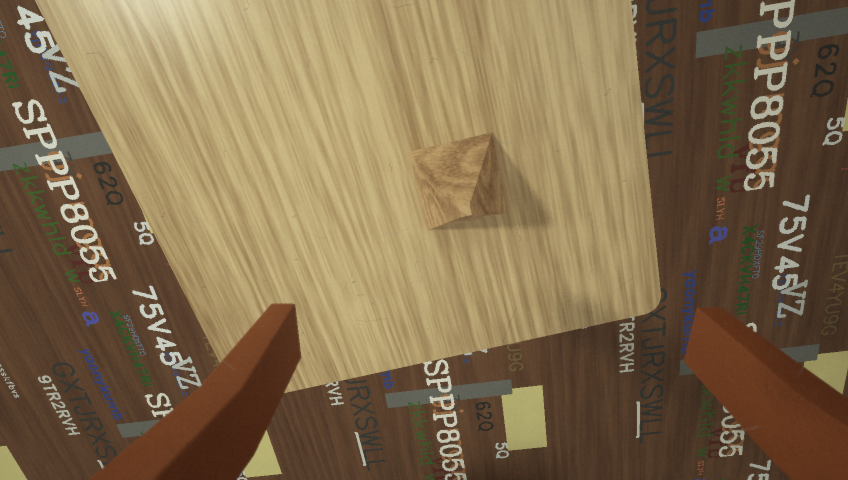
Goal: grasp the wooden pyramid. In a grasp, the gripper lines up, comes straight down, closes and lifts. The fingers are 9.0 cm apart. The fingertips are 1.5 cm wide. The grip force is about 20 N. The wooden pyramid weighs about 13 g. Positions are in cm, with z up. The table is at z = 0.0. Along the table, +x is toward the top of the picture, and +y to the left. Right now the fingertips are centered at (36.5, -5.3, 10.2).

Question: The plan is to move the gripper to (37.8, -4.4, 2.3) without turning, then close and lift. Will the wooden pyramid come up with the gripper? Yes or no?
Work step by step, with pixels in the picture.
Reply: Open fingertips: (330, 195) and (561, 196)
Their height above the table: 2.3 cm
Way in: clear.
The fingers overlap it by 2.0 cm from their tips.
Width at the pads: 2.0 cm
Once gripped, the pads press on it about 20° from head-on.
Weight: about 13 g
Center of mass: (460, 189), 0.0 cm horizontally from the middle of where it's gripped
The pads can hold that.
Answer: Yes

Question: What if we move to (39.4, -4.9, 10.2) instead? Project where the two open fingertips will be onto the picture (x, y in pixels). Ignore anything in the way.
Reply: (264, 212) and (698, 214)

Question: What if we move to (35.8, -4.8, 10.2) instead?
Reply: (281, 359) and (662, 364)

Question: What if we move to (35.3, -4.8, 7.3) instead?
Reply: (313, 314) and (610, 317)

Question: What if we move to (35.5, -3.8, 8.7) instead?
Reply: (264, 334) and (594, 338)

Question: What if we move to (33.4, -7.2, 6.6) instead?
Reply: (395, 355) and (666, 358)

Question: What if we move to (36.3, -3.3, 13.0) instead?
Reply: (140, 429) and (657, 437)

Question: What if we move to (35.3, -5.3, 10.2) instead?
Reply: (303, 376) and (679, 380)
